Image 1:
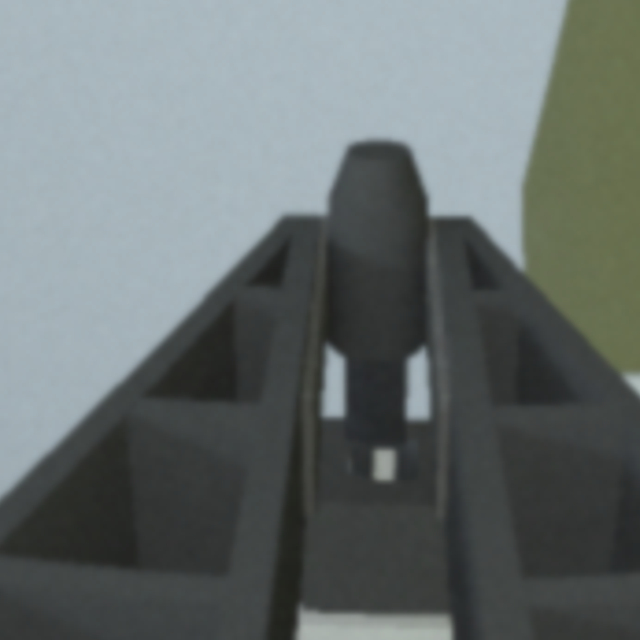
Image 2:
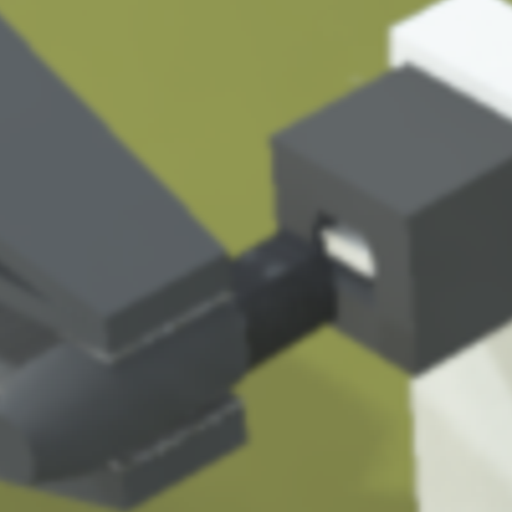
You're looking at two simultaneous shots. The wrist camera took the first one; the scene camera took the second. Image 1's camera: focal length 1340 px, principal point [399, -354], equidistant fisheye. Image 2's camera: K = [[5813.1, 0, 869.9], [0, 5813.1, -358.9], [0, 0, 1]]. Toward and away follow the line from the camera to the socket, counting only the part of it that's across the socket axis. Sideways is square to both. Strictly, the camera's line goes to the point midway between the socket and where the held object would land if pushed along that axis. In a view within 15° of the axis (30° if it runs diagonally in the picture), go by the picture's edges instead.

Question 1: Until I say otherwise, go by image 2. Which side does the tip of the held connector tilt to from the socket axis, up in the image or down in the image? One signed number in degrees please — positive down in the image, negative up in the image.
-1

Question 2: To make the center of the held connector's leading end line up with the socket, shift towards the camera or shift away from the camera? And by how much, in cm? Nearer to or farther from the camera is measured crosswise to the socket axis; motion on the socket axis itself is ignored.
0.1 cm away

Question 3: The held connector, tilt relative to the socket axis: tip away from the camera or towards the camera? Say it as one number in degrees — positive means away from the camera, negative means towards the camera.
1
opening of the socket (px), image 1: [384, 459]
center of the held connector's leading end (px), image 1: [375, 428]
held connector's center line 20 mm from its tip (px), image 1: [377, 283]
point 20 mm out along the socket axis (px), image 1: [385, 320]
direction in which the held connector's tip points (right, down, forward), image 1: [-0.01, 1.00, -0.03]
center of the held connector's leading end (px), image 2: [308, 269]
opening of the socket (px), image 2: [342, 257]
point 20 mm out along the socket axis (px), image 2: [180, 349]
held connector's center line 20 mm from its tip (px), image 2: [148, 365]
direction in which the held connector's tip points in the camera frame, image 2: [0.67, -0.37, 0.64]
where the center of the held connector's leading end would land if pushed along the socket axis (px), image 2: [344, 249]
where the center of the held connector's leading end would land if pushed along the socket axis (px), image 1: [375, 457]
